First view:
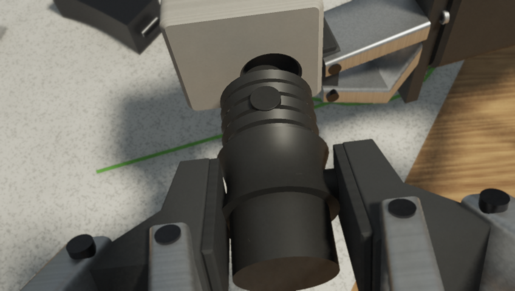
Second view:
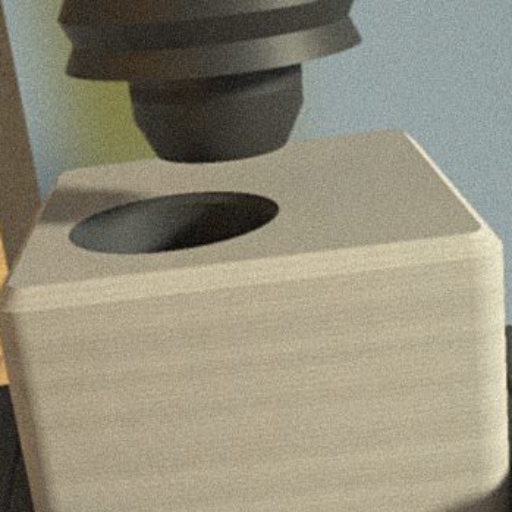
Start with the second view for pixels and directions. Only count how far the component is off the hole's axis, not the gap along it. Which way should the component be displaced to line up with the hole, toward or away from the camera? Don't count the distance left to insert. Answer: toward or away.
toward

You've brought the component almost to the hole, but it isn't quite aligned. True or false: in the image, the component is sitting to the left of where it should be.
False

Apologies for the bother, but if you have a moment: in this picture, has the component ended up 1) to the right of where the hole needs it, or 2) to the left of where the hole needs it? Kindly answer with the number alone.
1
